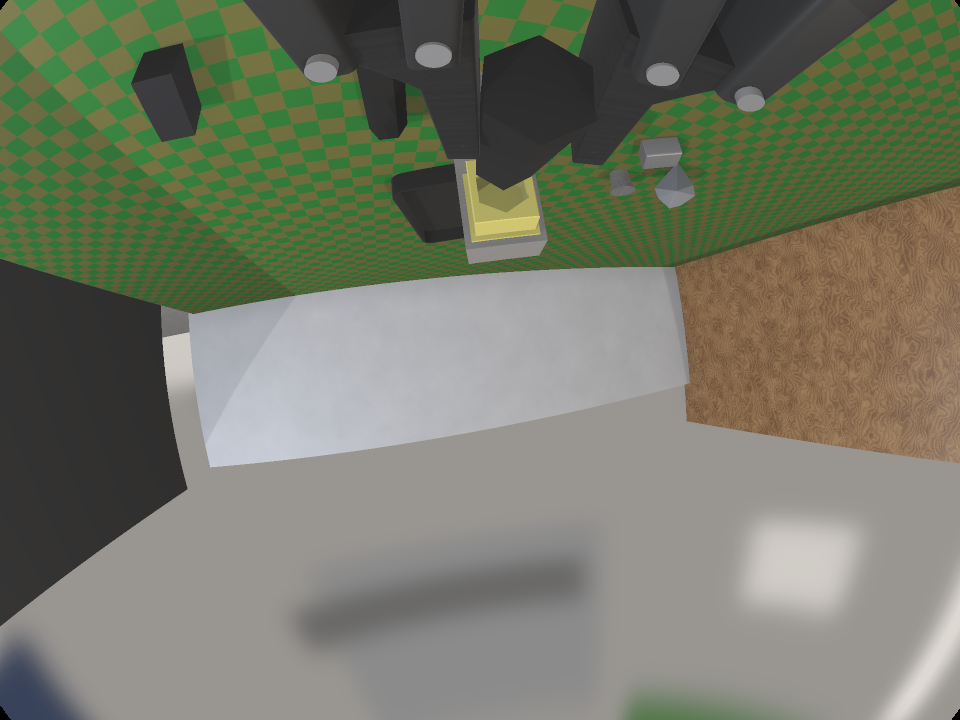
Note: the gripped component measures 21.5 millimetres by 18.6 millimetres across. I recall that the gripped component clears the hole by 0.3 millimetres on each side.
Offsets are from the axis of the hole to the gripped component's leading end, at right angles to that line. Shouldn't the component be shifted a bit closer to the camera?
Yes
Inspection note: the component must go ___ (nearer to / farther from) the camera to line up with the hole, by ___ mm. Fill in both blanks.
Nearer to, 0.8 mm
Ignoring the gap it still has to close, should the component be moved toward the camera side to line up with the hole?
Yes
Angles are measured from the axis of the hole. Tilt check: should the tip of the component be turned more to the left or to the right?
right
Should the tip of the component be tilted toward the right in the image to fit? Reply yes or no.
yes
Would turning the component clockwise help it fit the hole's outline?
No.
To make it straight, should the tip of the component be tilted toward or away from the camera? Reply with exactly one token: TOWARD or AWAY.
TOWARD
